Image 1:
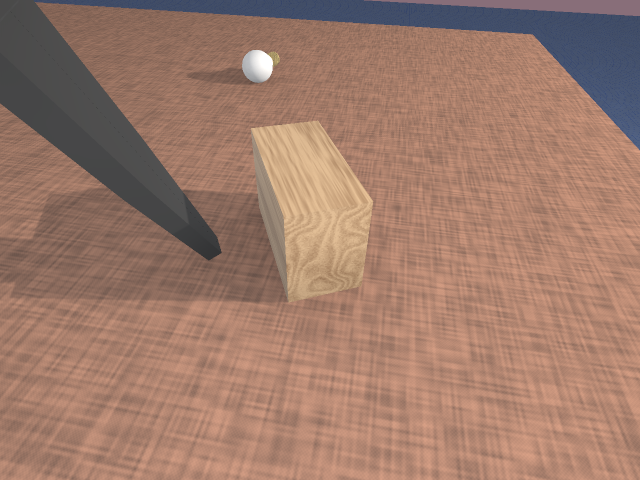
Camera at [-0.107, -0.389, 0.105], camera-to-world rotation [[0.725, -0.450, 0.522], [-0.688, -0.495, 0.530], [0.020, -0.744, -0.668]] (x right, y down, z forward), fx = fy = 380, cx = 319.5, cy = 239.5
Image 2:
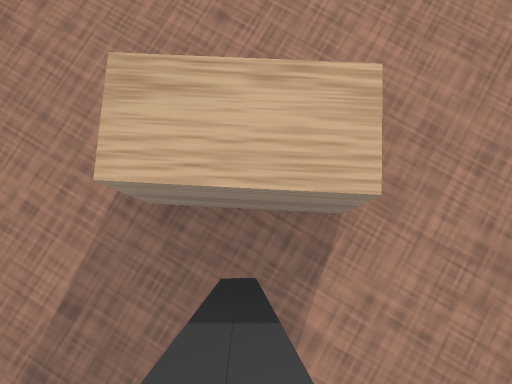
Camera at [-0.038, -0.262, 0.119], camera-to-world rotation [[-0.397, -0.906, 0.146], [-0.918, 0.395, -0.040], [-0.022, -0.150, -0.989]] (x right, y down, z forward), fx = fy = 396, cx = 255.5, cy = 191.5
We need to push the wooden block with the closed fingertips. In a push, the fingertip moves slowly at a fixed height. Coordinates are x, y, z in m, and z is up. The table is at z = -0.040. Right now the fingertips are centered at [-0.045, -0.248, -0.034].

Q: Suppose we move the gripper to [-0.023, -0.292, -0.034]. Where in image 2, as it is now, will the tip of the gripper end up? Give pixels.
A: [319, 186]

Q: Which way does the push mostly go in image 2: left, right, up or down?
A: up

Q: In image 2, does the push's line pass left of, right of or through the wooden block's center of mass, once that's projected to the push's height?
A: Right of it

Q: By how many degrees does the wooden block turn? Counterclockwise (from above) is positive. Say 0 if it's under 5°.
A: 16

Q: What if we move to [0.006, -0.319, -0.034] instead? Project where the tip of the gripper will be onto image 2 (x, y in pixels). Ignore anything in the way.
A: [351, 95]

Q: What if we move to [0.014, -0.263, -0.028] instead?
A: [214, 127]

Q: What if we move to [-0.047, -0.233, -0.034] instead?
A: [205, 305]
